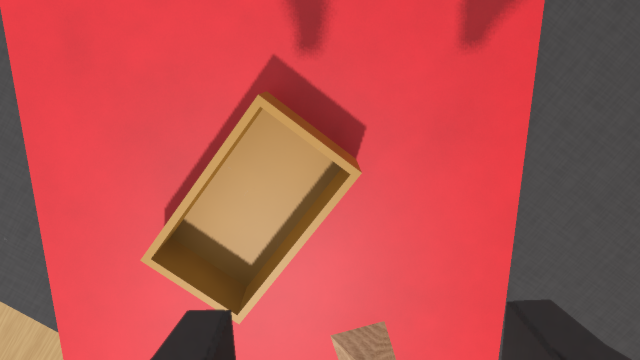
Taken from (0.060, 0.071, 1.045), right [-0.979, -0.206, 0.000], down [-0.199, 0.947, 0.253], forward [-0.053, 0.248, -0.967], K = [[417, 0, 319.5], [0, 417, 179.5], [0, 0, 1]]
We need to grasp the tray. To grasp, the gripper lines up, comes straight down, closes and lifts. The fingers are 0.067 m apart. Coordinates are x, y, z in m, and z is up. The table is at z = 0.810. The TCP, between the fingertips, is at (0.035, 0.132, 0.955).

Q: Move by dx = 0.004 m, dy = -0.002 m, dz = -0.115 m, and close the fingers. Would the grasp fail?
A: No.

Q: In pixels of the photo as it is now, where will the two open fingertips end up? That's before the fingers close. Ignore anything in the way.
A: (270, 199) and (400, 194)

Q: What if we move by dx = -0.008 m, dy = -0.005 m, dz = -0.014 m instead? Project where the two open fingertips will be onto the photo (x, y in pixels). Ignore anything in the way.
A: (275, 303) and (514, 295)

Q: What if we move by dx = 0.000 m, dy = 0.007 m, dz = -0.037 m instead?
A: (253, 292) and (450, 286)

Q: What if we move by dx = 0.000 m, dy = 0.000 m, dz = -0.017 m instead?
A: (246, 307) and (477, 300)

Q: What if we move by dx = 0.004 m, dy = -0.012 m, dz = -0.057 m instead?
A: (259, 219) and (437, 213)

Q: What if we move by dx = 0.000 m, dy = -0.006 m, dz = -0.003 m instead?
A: (240, 317) and (506, 310)

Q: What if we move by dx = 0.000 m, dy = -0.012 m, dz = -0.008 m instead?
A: (247, 287) and (504, 279)

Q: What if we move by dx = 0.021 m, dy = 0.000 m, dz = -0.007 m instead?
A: (160, 312) and (413, 305)
